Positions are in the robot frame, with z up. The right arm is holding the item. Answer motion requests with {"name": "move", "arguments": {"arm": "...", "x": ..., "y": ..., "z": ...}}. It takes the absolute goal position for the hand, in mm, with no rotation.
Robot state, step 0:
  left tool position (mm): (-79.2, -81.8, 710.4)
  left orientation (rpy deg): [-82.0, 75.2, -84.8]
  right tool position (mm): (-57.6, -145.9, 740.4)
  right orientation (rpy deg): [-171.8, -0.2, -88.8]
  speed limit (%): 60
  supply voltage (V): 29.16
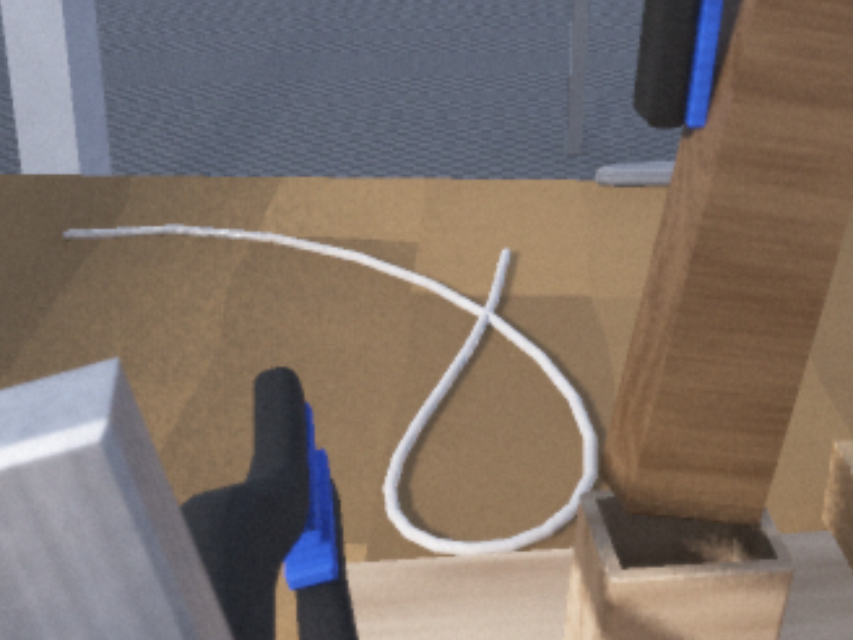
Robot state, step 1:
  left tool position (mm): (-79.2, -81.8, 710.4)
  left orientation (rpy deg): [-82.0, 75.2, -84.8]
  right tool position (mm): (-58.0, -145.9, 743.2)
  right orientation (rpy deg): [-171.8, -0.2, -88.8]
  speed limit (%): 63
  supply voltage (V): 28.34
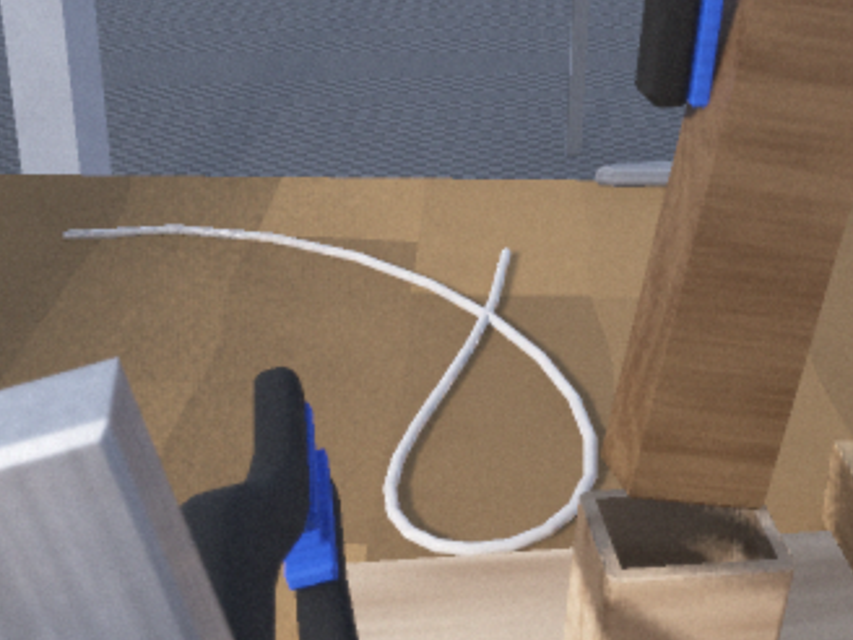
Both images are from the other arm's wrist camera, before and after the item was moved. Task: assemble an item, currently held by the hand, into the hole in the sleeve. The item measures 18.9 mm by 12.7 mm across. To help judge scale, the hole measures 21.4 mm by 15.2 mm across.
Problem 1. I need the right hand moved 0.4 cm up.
{"name": "move", "arguments": {"arm": "right", "x": -58.0, "y": -145.9, "z": 747.2}}
